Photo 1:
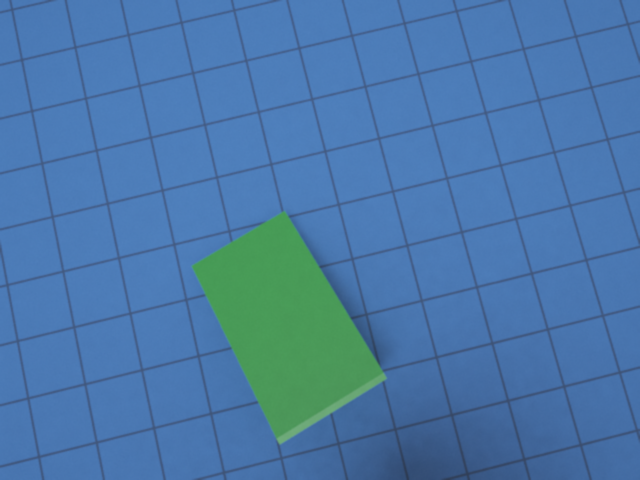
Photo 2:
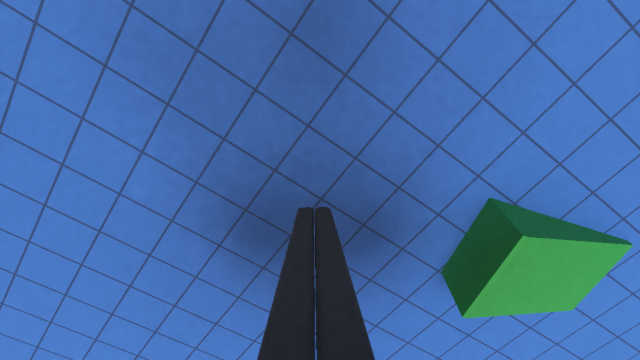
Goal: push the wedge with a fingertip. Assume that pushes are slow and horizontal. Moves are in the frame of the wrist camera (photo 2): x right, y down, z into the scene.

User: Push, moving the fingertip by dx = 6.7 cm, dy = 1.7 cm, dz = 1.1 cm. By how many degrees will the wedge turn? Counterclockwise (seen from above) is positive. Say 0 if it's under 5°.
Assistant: 0

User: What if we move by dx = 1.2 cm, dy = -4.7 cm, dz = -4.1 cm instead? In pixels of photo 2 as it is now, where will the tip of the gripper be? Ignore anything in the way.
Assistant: (370, 14)
